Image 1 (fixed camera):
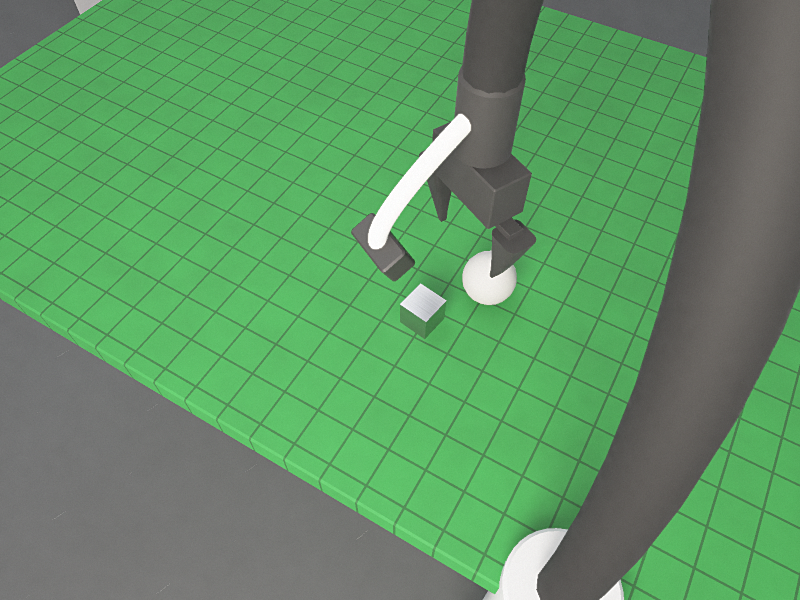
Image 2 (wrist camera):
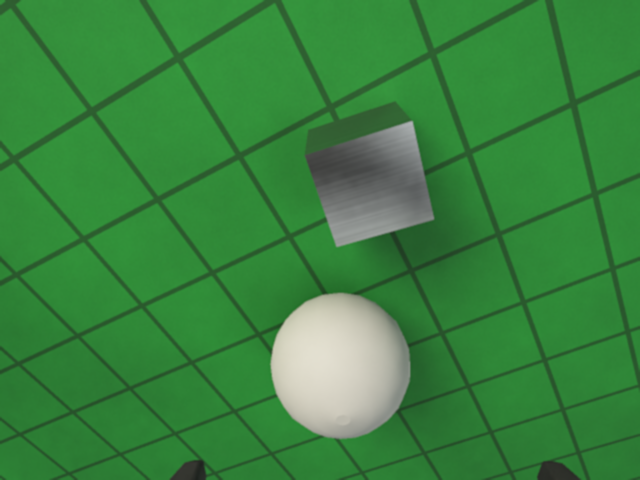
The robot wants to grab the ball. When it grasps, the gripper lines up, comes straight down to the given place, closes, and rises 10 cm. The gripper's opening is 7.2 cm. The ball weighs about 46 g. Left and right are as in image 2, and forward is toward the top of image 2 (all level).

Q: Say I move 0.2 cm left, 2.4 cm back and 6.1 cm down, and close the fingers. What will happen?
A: It's held firmly, and lifts cleanly.

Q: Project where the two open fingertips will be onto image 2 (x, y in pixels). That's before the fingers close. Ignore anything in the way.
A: (248, 355) and (443, 355)
